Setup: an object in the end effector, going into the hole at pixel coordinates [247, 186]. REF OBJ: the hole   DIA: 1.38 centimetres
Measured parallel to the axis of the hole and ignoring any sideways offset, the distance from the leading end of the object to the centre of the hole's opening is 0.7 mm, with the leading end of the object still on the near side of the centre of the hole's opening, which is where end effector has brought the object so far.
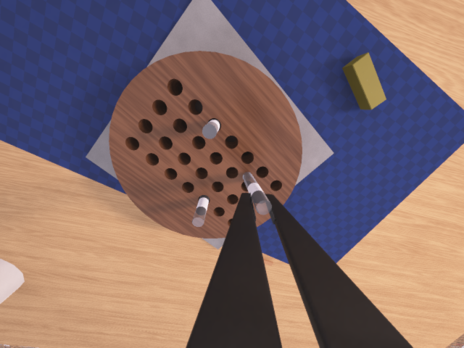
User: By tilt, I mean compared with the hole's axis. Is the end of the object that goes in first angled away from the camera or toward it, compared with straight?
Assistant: away
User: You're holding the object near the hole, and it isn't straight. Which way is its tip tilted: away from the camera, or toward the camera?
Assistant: away
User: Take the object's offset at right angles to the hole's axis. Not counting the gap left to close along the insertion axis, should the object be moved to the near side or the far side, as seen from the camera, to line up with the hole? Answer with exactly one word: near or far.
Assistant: far
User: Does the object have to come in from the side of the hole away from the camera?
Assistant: No
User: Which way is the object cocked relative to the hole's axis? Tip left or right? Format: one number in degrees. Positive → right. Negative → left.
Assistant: -5
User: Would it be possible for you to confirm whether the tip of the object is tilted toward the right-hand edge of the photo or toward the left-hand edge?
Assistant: It is tilted toward the left-hand edge.
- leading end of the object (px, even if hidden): x=247, y=176
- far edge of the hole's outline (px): x=248, y=191
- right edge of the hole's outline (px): x=252, y=185
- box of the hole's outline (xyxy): [241, 180, 252, 191]
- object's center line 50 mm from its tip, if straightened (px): x=252, y=198
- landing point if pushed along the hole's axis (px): x=247, y=176
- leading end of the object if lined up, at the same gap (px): x=247, y=186
